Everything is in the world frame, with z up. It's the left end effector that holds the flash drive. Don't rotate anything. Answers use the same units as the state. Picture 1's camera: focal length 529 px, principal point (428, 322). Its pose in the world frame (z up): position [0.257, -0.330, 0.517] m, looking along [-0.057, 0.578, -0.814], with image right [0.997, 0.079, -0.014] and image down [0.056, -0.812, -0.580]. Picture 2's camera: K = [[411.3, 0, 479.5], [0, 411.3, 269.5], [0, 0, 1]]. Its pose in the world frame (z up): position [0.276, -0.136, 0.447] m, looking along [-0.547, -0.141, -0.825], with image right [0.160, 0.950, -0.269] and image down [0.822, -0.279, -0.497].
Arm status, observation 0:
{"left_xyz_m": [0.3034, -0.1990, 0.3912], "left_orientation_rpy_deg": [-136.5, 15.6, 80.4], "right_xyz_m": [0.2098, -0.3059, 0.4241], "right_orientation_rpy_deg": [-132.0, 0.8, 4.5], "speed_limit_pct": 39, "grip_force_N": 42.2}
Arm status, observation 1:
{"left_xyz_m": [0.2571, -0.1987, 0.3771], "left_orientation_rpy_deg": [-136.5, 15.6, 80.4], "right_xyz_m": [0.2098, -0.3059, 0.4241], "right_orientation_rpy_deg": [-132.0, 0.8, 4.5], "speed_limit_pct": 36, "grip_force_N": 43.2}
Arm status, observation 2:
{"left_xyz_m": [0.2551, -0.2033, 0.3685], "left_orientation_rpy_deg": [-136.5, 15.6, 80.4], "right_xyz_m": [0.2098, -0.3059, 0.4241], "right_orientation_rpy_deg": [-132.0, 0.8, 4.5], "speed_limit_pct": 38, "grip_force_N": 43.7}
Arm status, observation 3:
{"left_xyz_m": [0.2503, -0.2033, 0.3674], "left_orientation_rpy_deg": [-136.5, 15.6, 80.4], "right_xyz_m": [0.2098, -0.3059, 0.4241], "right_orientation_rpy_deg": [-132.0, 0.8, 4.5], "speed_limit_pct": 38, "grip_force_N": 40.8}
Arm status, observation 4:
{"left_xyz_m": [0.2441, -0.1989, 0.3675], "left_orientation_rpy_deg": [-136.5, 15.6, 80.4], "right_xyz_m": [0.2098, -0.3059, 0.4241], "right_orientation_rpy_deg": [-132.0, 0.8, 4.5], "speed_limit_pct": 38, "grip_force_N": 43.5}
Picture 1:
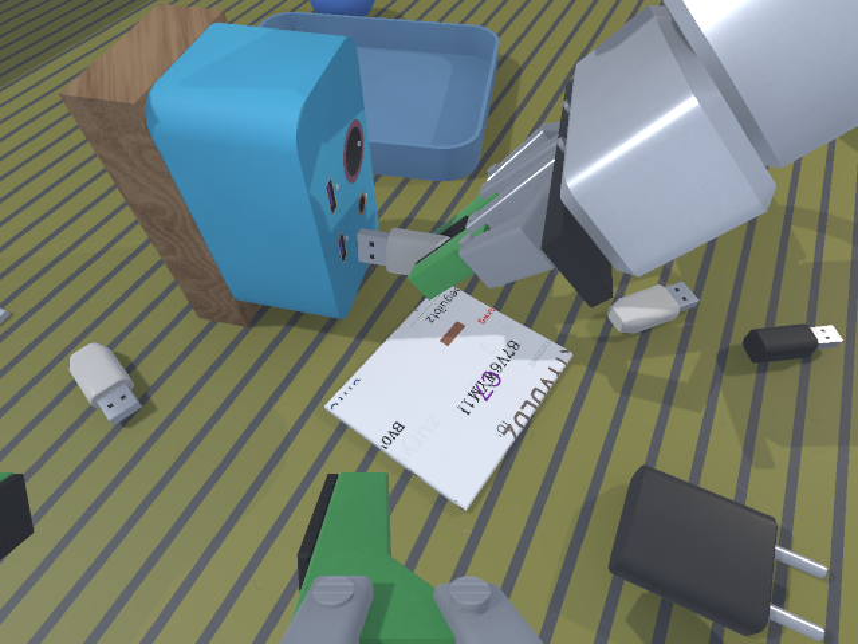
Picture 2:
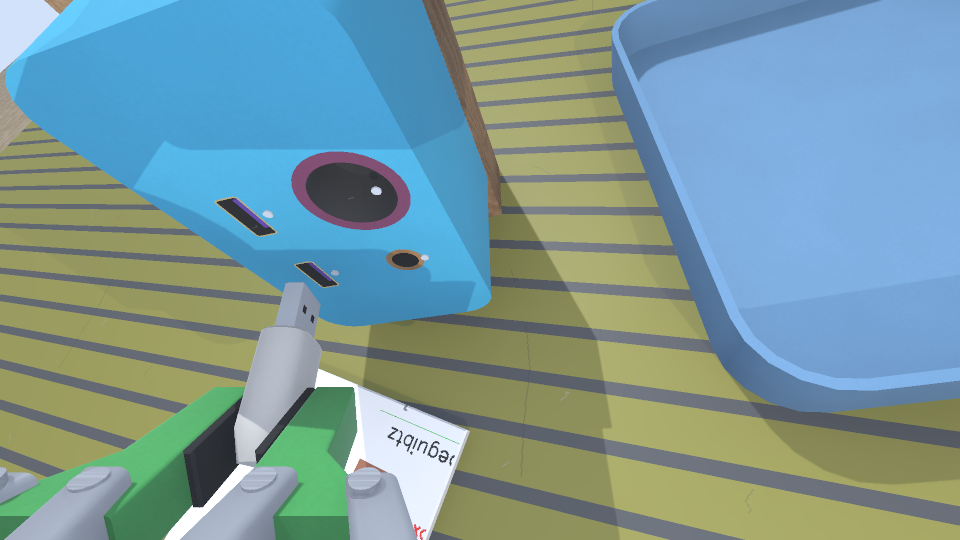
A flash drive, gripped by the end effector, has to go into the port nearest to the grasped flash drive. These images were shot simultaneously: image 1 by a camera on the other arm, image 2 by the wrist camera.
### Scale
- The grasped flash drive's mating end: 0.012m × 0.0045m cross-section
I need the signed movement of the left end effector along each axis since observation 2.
[-0.0110, 0.0044, -0.0010]
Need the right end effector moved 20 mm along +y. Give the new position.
[0.2098, -0.2859, 0.4241]
